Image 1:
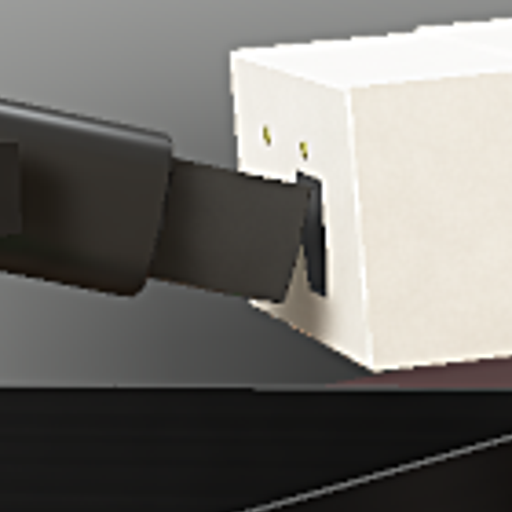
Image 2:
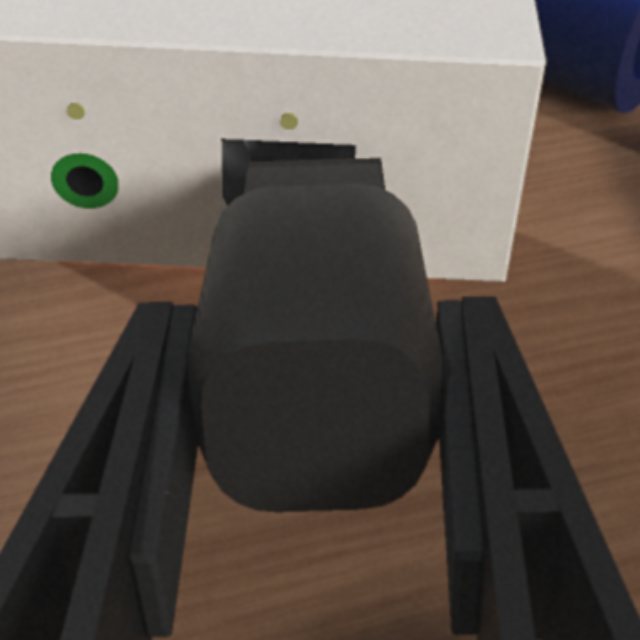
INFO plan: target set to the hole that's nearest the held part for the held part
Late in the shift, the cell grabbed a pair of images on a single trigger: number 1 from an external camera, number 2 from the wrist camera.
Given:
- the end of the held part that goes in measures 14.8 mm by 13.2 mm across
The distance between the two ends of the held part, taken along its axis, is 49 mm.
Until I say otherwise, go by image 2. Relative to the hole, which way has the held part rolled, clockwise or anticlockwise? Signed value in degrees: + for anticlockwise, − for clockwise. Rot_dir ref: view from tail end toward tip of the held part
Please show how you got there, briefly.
Across its tip, its midline runs from (252,217) to (382,212)
Matched to the hole, that would run from (252,212) to (382,217)
So it's rolled about 4° anticlockwise
So: 4
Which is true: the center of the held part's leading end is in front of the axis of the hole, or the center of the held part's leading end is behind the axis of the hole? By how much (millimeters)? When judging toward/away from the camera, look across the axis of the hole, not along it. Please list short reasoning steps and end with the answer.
Image 2: tip at (317,214), hole at (287,190)
Image 1: tip at (286,244), hole at (313,234)
Let g be the gap along the axis, d the offset away from image 2's camera, and s the offset to the right in image 2
s ≈ 3.6 mm
In image 2 it looks 2.5 mm out along the axis: 0.6 g + 0.8 d - 0.02 s = 2.5
In image 1 it looks 3.0 mm out along the axis: 0.98 g + 0.02 d - 0.17 s = 3.0
Solving: g = 3.7 mm, d = 0.5 mm
So: 0.5 mm behind
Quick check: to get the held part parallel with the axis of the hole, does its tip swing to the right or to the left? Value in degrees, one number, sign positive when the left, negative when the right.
0
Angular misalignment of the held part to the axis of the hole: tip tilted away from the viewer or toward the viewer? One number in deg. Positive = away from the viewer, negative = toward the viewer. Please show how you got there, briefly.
If it were straight, the held part would be seen about 38° from end-on
It's seen about 20° from end-on
Its tail end leans 38 - 20 = 18° toward the viewer, so its tip points away from the viewer
So: 18
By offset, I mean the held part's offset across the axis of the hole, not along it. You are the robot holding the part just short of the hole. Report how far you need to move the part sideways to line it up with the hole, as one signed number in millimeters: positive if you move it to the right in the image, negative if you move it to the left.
-3.6 mm
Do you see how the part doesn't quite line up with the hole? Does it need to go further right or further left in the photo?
It needs to go further left.
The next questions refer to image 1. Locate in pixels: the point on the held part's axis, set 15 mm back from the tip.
(156,217)
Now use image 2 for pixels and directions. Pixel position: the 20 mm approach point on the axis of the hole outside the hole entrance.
(279,305)
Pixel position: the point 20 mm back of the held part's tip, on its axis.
(317,283)
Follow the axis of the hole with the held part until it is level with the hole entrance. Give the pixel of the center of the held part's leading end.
(318,195)
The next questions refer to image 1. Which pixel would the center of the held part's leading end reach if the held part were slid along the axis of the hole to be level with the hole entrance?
(319,241)
